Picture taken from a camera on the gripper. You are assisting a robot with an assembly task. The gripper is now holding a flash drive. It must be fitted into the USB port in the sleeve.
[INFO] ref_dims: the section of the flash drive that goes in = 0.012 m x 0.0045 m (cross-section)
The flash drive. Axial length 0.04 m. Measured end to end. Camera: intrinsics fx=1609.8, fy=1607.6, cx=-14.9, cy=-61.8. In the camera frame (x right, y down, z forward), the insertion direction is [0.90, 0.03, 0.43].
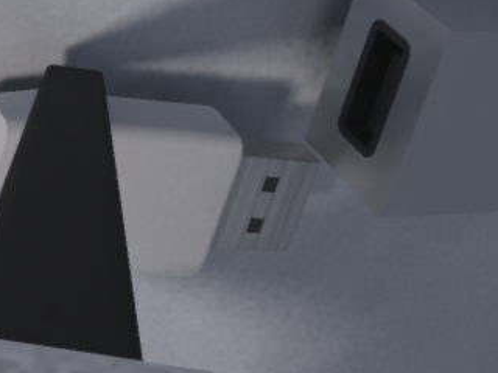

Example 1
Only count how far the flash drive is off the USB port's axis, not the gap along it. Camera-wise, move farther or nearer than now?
Nearer
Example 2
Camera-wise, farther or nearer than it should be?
Farther
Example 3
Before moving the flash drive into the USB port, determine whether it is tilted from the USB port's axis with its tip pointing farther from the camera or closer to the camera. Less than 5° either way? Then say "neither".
neither
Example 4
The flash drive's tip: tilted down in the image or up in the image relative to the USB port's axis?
Down
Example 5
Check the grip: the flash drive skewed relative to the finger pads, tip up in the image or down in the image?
Down
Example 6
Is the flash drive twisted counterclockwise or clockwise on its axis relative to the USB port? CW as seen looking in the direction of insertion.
Counterclockwise
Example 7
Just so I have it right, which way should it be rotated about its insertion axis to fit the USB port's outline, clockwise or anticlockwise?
Clockwise
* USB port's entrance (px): (373, 88)
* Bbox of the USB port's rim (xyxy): [343, 27, 404, 149]
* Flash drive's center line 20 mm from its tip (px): (142, 186)
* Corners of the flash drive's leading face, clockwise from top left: (302, 141), (322, 161), (287, 253), (268, 232)
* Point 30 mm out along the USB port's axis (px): (130, 91)
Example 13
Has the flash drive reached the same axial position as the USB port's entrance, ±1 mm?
Yes
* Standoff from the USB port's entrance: 0.7 mm
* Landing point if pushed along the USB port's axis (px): (300, 197)
